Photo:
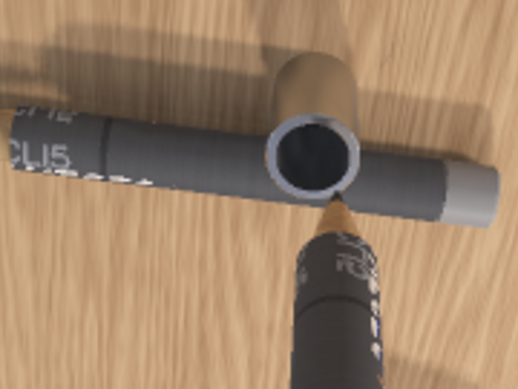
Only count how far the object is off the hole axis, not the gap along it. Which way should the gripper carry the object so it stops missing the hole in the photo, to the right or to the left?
It should carry it to the left.

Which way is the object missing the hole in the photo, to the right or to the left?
It's missing it to the right.

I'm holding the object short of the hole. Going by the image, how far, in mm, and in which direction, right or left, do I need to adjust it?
5.2 mm, left

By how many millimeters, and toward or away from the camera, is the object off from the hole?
4.9 mm away from the camera.

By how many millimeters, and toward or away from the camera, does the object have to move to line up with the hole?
4.9 mm toward the camera.
